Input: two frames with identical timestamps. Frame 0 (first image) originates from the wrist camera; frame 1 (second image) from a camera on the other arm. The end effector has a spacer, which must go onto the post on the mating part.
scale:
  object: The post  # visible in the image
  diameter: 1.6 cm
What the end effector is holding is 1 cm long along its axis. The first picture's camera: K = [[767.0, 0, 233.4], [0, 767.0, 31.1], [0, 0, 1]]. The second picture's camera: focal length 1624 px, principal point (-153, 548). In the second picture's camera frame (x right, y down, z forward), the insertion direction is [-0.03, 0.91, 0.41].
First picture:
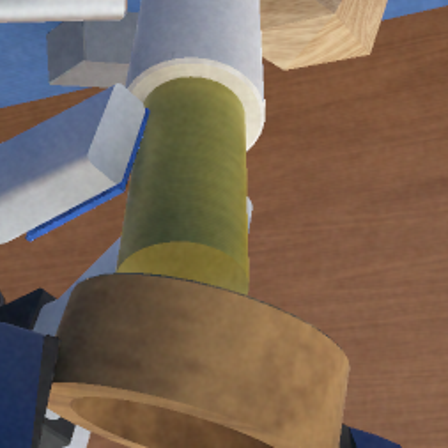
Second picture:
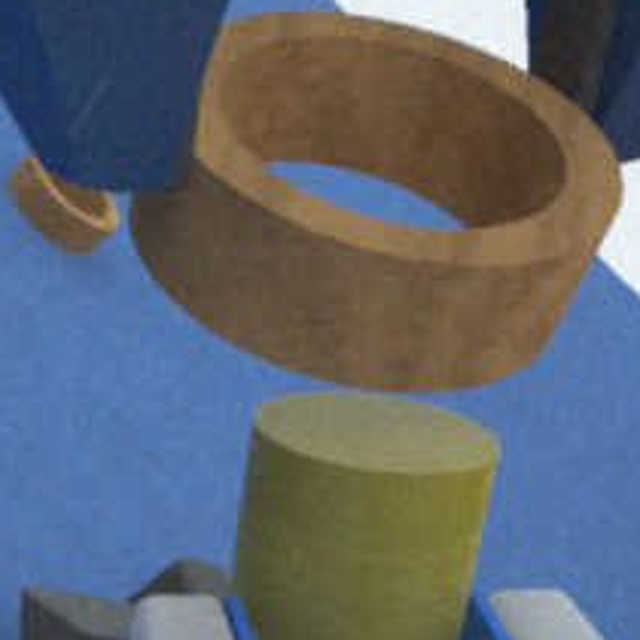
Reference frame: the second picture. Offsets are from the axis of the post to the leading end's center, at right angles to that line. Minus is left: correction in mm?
4.1 mm
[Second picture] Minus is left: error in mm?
-4.1 mm
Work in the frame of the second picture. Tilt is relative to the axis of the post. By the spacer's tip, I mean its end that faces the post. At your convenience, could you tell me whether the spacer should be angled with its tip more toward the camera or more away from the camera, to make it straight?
Toward
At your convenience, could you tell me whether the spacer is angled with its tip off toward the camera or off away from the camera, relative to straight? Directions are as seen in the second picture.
Away
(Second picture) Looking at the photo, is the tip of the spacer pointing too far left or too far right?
It's pointing too far left.
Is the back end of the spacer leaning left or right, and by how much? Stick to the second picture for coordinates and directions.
Right, 11°
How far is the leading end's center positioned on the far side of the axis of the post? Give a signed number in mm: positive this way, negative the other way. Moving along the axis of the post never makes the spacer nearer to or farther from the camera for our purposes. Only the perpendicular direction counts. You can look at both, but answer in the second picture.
5.4
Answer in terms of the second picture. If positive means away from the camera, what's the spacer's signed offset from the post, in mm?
+5.4 mm
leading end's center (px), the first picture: (207, 333)
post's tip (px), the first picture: (181, 287)
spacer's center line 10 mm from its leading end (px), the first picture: (181, 437)
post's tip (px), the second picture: (374, 429)
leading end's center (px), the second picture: (339, 254)
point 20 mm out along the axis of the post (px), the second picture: (428, 127)
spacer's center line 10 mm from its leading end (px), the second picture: (390, 126)
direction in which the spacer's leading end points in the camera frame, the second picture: [-0.11, 0.69, 0.72]
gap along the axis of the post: 10.3 mm
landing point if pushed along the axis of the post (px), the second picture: (316, 396)
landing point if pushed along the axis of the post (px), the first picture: (210, 254)
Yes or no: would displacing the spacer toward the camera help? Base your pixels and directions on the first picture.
No
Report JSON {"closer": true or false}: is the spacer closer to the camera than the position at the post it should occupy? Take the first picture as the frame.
{"closer": true}
